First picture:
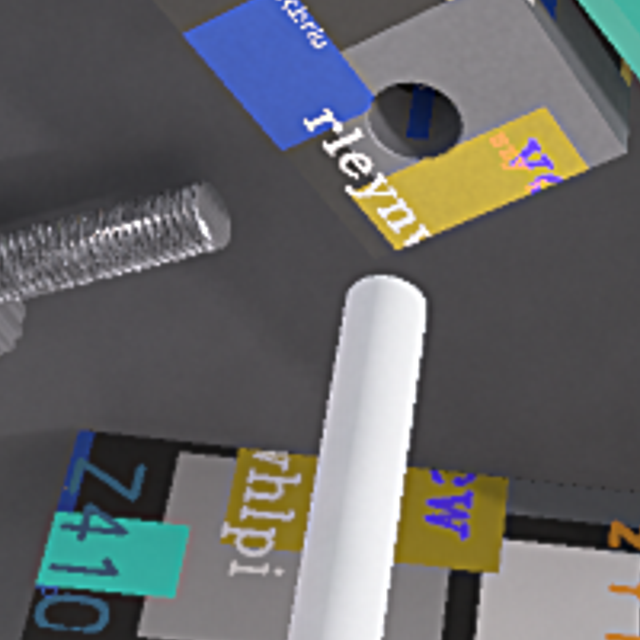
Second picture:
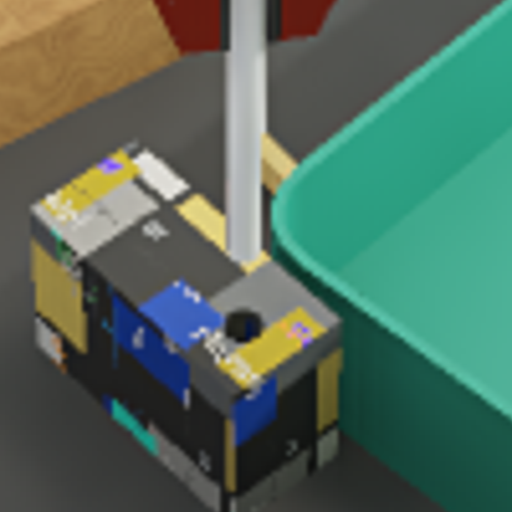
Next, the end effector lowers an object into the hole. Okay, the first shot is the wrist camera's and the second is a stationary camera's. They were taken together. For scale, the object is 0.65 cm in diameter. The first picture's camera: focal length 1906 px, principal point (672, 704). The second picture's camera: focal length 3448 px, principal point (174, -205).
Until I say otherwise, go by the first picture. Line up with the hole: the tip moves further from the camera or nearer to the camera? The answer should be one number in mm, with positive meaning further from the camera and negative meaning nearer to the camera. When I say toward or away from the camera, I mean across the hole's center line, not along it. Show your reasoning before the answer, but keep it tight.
The first picture: tip at (386, 305), hole at (414, 123)
The second picture: tip at (243, 249), hole at (243, 325)
Let g be the gap along the axis, d the offset away from the first picture's camera, and s the offset to the right in the first picture
s ≈ 0.1 mm
In the first picture it looks 14.6 mm out along the axis: 0.63 g + 0.78 d = 14.6
In the second picture it looks 14.1 mm out along the axis: 0.63 g - 0.78 d = 14.1
Solving: g = 22.8 mm, d = 0.3 mm
Answer: -0.3
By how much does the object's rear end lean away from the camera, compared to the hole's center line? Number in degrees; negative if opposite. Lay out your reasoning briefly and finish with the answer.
Tip at (386, 305)
30 mm back along its center line: (341, 593)
If it were straight, that would be at (340, 592)
The difference has a component of 0.5 px further from the camera
At about 8.32 px/mm, that's 0.5 / 8.32 = 0.1 mm
Its rear end leans asin(0.1 / 30) = 0° that way
Answer: 0
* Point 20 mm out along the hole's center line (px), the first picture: (389, 278)
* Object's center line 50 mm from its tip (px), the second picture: (244, 69)
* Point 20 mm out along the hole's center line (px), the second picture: (243, 258)
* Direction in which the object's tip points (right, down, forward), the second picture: [0.01, 0.74, 0.68]
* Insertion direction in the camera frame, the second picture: [0.01, 0.74, 0.67]
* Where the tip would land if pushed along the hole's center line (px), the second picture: (243, 326)
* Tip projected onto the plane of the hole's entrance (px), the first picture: (415, 125)
